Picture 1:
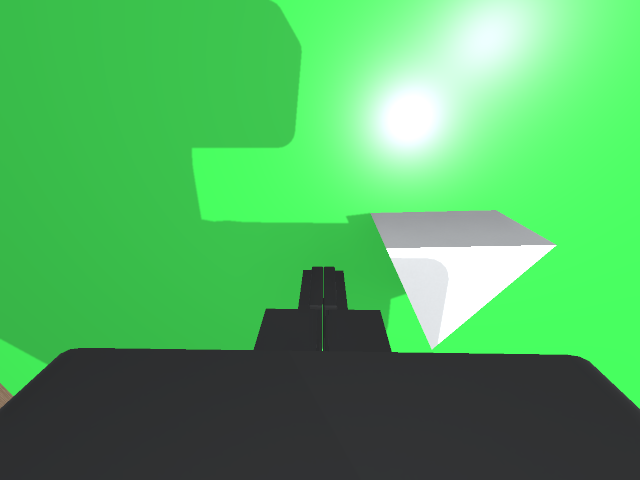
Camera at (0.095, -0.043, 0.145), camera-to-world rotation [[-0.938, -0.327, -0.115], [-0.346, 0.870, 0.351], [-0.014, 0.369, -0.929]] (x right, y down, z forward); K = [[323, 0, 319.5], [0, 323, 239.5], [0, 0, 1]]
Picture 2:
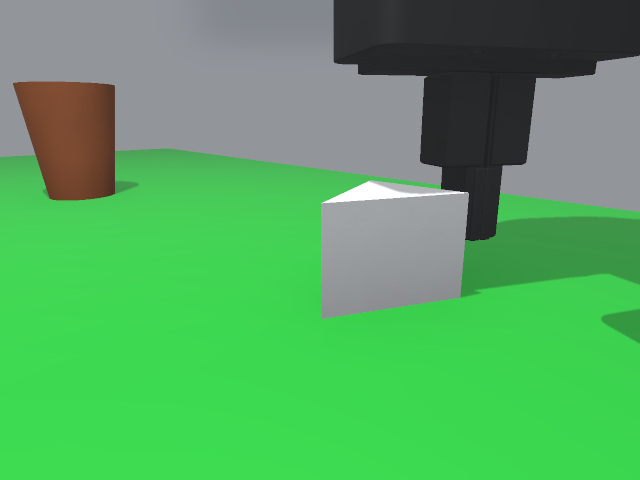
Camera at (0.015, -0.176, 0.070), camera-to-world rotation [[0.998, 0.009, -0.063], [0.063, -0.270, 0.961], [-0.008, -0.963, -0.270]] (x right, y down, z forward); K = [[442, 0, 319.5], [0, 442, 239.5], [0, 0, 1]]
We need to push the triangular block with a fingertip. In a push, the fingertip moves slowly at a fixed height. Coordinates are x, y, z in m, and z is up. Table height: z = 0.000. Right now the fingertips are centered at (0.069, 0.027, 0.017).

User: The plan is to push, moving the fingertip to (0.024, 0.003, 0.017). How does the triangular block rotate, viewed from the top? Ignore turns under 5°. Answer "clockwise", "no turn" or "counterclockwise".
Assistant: counterclockwise

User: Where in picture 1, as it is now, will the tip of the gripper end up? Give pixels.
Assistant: (436, 275)

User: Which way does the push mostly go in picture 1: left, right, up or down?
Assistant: right

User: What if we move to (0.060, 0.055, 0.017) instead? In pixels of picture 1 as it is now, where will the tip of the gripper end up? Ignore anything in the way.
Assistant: (321, 340)
